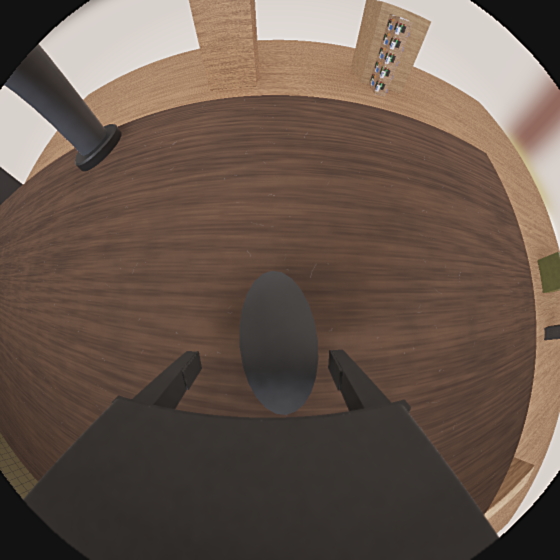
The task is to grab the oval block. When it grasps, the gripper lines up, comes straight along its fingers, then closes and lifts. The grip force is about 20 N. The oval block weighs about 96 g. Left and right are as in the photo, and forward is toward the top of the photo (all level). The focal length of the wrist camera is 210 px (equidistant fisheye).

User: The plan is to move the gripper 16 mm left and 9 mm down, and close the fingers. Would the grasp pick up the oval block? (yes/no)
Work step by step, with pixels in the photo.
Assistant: Open fingertips: (184, 356) and (300, 358)
Their height above the table: 19 mm
Way in: a finger hits the oval block at (307, 391).
Answer: no
